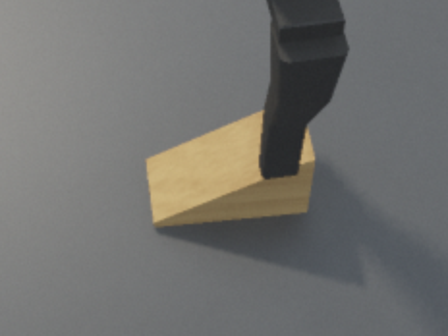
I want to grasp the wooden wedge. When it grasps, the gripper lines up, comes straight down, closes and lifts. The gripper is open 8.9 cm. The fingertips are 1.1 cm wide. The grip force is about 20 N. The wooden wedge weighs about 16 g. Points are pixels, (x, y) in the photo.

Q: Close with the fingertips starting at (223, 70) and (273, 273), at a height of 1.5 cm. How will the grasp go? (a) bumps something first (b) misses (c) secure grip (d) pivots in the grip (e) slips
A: c
